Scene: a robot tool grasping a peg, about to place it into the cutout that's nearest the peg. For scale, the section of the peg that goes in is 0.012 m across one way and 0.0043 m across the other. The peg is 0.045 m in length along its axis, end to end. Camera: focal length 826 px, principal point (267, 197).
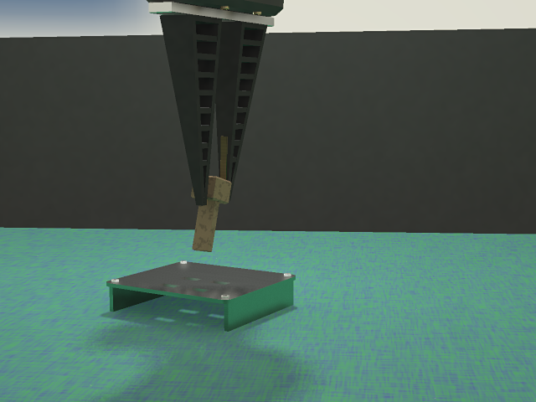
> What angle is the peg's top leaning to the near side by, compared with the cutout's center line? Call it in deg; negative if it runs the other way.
-13.5
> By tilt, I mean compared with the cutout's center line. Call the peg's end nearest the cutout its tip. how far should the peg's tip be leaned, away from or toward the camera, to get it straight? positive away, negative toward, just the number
+13.5°
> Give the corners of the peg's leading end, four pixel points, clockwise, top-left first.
(193, 249), (207, 251), (210, 252), (196, 250)
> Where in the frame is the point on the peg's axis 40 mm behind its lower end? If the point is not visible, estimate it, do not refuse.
(211, 186)
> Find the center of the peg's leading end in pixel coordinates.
(201, 251)
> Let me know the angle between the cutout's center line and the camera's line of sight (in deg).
77.1°
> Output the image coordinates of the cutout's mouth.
(197, 289)
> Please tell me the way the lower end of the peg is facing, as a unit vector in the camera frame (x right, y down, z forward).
[-0.14, 0.98, -0.13]
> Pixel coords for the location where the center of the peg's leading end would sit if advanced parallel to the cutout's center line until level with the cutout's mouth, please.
(202, 291)
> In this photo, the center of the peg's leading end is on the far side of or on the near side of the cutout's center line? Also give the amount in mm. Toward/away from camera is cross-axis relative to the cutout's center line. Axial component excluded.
Hard to tell from this view: somewhere between 15.0 mm to the near side and 3.0 mm to the near side. I'd look again from closer, or from another side.
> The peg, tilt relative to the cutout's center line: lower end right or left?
Left
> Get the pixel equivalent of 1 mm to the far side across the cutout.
0.4
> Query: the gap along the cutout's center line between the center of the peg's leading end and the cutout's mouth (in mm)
25.4 mm
